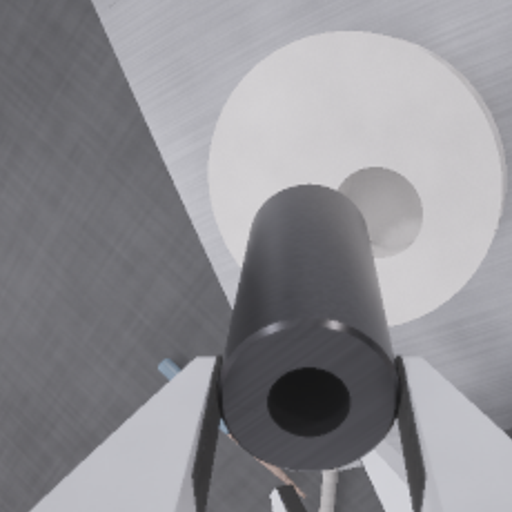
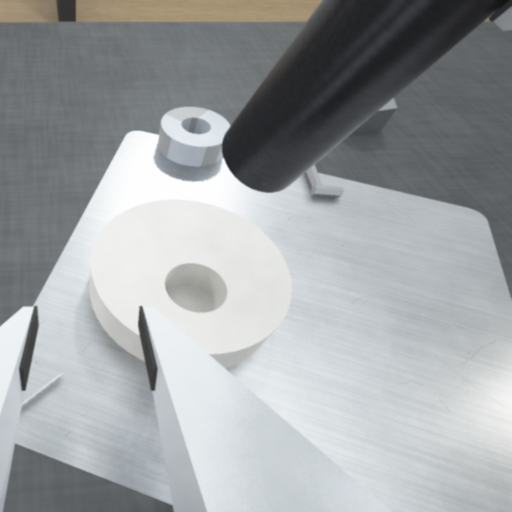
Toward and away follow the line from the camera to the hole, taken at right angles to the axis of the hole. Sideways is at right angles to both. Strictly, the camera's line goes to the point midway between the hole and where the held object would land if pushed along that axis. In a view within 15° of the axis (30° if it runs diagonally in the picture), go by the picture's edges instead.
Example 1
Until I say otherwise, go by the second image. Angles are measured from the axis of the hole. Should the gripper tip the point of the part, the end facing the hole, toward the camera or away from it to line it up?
Toward the camera
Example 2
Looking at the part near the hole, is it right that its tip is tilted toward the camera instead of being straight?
No
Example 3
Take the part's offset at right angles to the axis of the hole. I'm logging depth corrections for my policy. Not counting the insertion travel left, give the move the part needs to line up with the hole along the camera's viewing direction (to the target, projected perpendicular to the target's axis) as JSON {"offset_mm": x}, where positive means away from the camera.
{"offset_mm": -6.2}
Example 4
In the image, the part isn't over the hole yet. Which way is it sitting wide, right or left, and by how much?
Right, 2.0 mm
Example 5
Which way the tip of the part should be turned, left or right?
It should be turned to the right.
